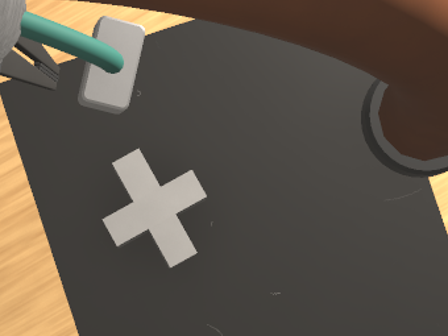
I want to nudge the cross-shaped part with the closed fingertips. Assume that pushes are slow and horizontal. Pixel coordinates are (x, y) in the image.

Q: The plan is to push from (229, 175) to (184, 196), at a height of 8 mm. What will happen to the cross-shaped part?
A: It slides along with almost no turn.
